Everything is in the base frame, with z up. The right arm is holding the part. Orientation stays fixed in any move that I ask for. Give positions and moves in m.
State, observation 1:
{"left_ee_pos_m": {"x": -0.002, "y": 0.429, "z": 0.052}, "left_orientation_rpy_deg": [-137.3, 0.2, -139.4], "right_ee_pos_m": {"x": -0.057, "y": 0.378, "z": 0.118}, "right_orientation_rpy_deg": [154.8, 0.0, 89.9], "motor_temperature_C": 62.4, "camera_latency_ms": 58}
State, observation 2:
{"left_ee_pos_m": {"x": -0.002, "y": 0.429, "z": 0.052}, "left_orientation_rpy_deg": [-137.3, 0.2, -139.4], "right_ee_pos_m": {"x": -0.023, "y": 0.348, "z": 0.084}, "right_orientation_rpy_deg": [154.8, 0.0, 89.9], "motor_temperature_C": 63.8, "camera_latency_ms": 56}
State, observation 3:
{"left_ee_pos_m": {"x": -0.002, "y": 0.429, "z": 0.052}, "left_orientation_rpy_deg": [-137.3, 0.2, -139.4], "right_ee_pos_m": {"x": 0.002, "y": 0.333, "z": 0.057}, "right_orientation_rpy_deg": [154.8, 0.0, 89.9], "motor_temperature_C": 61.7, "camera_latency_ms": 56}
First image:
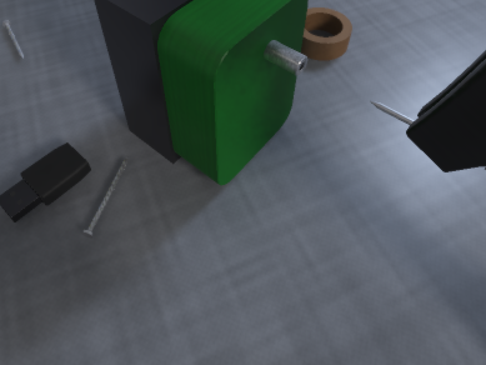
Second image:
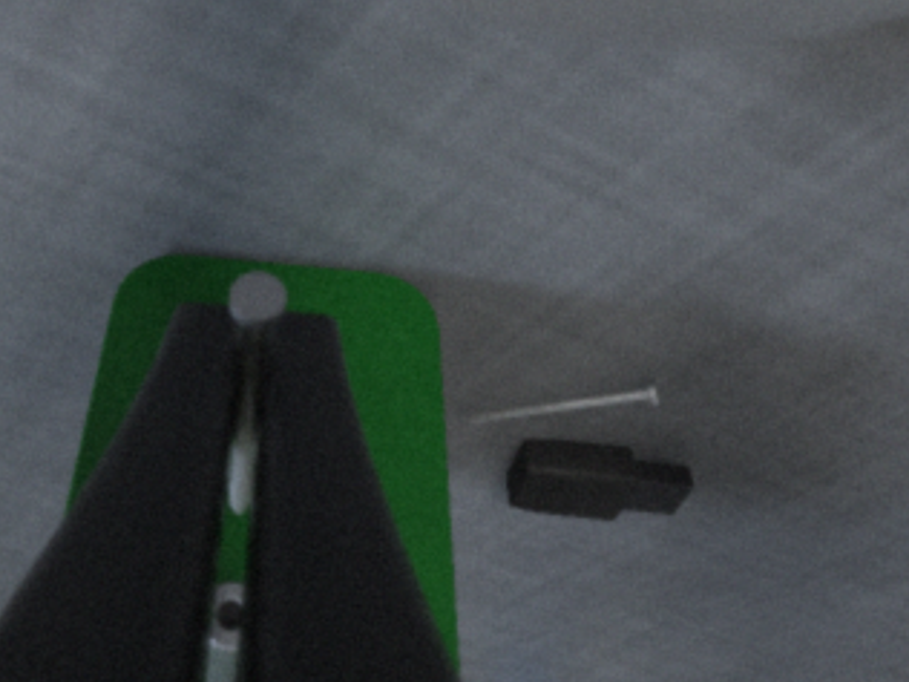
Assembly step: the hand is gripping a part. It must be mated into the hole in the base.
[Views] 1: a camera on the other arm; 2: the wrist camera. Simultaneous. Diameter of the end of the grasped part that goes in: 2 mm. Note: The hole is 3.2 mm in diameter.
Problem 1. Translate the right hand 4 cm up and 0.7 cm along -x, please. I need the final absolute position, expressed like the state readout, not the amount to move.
{"x": -0.005, "y": 0.333, "z": 0.097}
